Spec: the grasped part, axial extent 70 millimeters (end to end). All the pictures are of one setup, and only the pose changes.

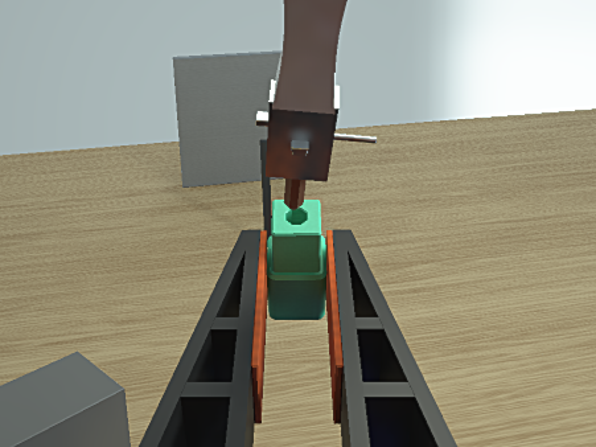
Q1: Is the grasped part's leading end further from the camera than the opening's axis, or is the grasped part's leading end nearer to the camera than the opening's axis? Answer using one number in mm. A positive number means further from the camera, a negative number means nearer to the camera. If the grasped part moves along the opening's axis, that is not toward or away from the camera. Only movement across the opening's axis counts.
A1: -4
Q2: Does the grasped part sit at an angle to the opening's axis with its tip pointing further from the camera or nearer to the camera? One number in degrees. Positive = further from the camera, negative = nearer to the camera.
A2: +7
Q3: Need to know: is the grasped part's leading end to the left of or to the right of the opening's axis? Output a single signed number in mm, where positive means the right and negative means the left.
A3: -1
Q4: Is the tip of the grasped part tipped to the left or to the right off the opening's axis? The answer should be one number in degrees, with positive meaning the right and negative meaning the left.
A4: -4

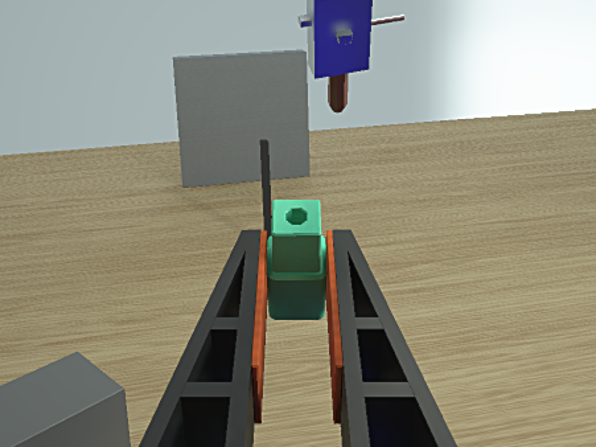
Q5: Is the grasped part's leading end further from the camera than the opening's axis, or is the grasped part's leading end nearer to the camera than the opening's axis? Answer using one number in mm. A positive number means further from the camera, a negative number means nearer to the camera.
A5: +19
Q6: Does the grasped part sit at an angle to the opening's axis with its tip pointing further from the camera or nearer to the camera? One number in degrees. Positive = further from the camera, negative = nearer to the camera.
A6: +2
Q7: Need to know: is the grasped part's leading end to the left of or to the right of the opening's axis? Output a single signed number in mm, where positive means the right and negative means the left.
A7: +9
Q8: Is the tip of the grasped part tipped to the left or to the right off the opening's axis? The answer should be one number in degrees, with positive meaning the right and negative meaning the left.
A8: +2
